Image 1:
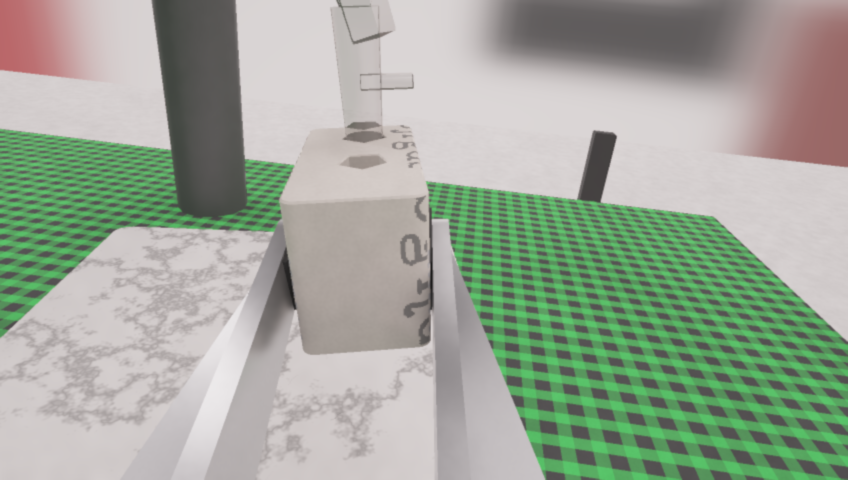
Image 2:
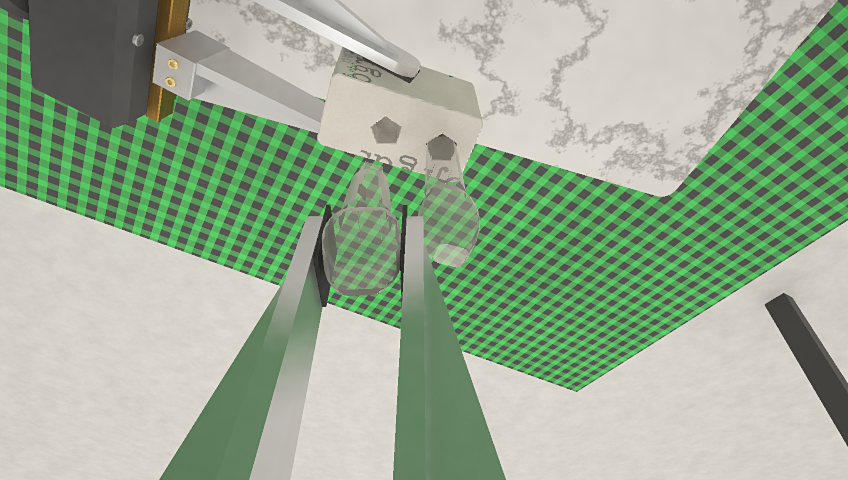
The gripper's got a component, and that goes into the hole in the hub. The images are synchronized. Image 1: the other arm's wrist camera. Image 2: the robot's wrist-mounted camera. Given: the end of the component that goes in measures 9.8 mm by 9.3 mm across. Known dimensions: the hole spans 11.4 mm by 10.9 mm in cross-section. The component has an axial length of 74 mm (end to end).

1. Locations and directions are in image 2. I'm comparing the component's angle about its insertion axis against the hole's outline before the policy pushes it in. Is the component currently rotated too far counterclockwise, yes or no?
Yes.

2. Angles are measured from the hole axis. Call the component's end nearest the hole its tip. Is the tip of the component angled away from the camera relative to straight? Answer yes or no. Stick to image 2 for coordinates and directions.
yes

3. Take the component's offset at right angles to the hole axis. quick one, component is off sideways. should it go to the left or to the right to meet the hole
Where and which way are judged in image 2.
to the right

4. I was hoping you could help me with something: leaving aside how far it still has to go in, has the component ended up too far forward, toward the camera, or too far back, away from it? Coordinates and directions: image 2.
back
